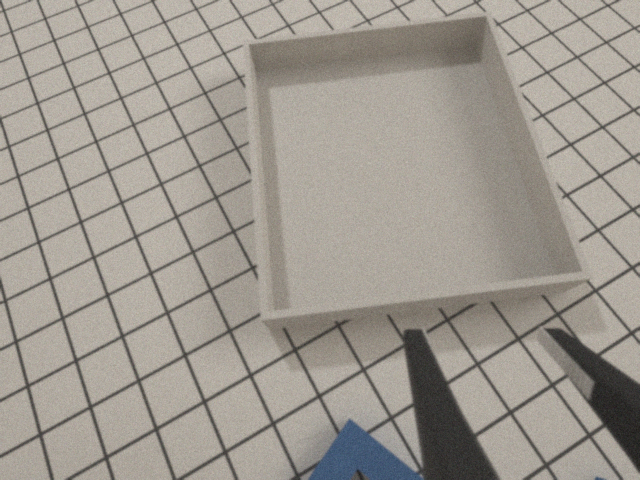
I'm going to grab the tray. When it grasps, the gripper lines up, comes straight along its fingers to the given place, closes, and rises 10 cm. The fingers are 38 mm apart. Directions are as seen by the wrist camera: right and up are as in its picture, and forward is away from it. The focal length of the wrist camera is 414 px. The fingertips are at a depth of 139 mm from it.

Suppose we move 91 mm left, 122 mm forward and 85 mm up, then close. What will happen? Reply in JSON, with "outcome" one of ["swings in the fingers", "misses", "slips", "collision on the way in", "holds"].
{"outcome": "holds"}

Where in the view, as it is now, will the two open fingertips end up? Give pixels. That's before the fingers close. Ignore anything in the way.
[230, 155] and [290, 153]

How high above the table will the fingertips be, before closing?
12 mm
